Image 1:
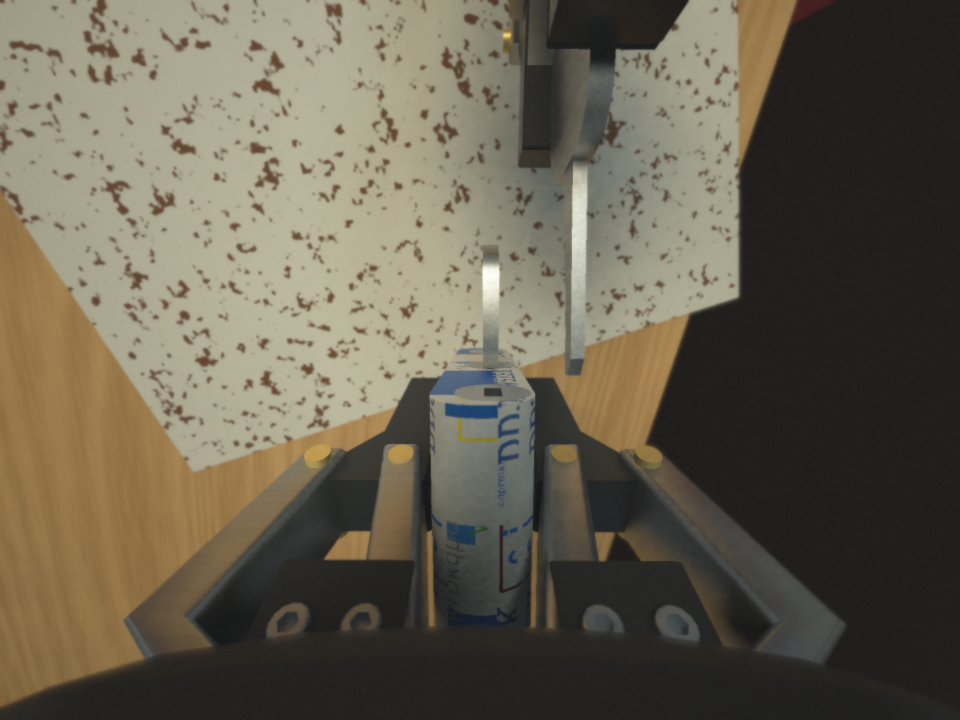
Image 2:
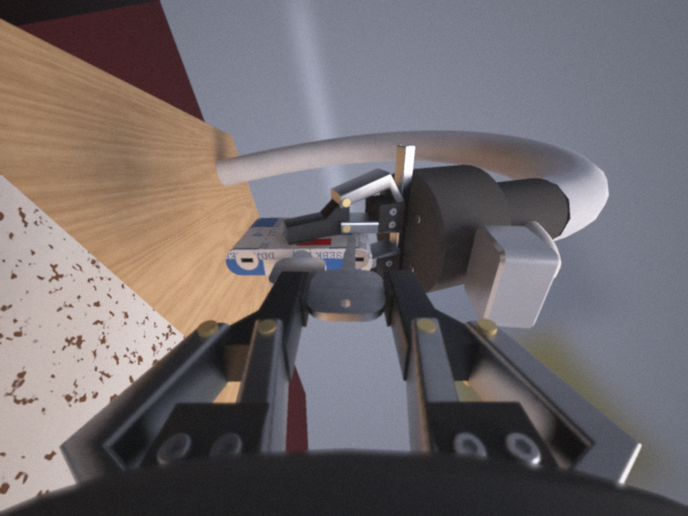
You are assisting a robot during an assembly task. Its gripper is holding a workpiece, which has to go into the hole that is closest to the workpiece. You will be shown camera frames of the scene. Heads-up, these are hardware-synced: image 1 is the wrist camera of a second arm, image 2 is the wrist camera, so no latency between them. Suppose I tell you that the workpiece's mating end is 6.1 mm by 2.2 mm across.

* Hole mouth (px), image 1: (492, 392)
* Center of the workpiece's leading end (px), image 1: (572, 374)
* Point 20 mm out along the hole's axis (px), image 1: (493, 262)
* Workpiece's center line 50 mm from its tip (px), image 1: (576, 60)
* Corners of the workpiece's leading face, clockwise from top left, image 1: (565, 374), (577, 374), (580, 375), (567, 375)
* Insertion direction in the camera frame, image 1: [0.00, 0.99, 0.13]
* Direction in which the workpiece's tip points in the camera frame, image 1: [0.01, 1.00, 0.09]
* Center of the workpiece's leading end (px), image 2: (350, 238)
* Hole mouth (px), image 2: (357, 259)
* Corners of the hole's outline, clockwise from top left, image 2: (351, 257), (364, 257), (364, 261), (351, 261)
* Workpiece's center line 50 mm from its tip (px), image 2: (346, 297)
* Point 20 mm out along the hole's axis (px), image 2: (359, 279)
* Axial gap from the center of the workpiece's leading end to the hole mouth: 2.0 mm
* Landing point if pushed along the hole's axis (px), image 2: (349, 236)
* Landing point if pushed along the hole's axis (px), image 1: (572, 386)
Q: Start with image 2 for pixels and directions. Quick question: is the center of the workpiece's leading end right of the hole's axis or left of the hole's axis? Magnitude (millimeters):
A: Left, 3.5 mm
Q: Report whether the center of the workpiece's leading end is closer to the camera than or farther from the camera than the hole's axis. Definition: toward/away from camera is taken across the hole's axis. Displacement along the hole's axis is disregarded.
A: Closer
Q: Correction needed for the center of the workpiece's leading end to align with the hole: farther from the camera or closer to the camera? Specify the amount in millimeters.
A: Farther, 13.9 mm
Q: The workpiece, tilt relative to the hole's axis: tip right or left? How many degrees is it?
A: Right, 3°
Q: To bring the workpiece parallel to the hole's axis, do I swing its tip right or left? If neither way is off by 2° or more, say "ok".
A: Left
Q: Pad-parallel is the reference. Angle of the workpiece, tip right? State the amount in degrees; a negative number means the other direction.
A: 2
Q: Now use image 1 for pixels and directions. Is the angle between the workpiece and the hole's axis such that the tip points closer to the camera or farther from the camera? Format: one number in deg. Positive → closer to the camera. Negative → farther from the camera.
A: 2
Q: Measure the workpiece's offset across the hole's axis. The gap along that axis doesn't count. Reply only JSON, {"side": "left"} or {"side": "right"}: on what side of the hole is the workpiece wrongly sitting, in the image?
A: {"side": "right"}
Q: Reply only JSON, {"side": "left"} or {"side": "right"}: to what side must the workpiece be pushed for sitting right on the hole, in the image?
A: {"side": "left"}
